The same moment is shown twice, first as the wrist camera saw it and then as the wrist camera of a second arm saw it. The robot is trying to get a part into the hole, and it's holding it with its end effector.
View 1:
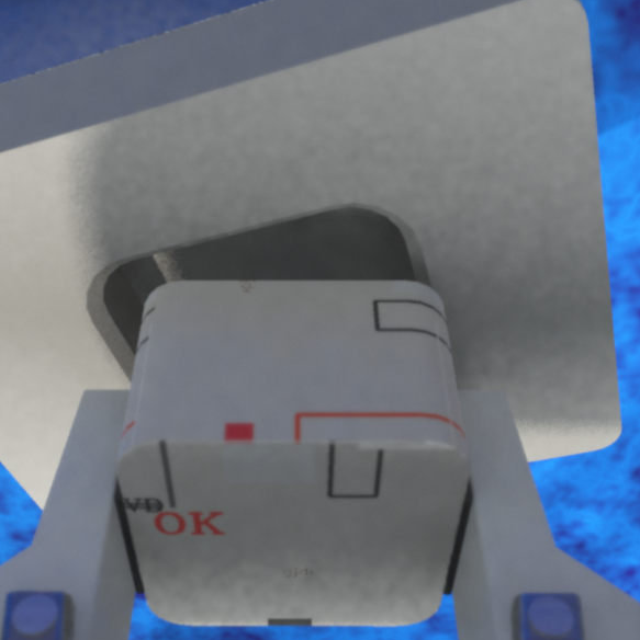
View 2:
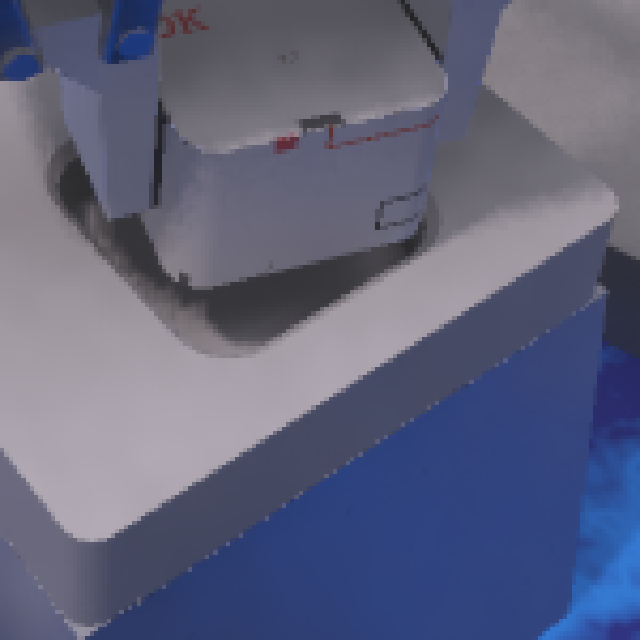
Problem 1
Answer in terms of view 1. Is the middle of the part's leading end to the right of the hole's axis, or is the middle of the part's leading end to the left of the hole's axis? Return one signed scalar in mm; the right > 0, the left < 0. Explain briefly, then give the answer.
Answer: Leading end at (294, 386), hole at (282, 358)
Gap along the axis ≈ 6.1 mm
Pushed straight in, it lands at (294, 357)
Its miss has a component of 12.6 px to the right
Scale that way ≈ 6.67 px/mm
Offset = 12.6 / 6.67 = 1.9 mm
=> 1.9
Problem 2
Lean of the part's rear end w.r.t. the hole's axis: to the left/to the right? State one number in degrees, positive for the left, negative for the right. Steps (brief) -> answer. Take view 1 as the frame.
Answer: Leading end at (294, 386)
20 mm back along its center line: (293, 496)
If it were straight, that would be at (291, 497)
The difference has a component of 2.0 px to the right
At about 7.67 px/mm, that's 2.0 / 7.67 = 0.3 mm
Its rear end leans asin(0.3 / 20) = 1° that way, so its leading end points to the left
=> -1
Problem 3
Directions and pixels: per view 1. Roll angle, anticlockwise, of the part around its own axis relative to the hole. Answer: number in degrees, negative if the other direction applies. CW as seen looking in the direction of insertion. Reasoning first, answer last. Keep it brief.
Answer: Across its leading end, its midline runs from (156, 386) to (431, 386)
Matched to the hole, that would run from (167, 414) to (429, 357)
So it's rolled about 17° clockwise
=> -17
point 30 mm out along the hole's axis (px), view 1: (276, 522)
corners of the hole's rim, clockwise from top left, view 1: (81, 281), (393, 203), (455, 424), (199, 472)
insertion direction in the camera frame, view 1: [0.02, -0.73, 0.68]
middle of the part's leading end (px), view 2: (255, 164)
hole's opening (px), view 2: (241, 195)
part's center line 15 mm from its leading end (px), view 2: (264, 92)
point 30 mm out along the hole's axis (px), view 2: (255, 52)
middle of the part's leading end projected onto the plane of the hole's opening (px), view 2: (252, 192)
